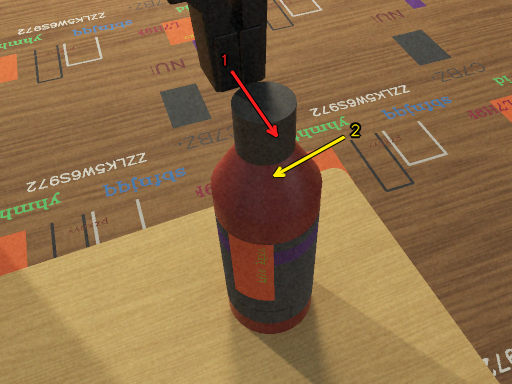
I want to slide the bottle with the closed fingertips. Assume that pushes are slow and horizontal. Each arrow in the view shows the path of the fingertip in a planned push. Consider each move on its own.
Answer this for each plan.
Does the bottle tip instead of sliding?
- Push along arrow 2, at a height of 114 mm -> Yes.
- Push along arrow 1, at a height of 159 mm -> Yes.
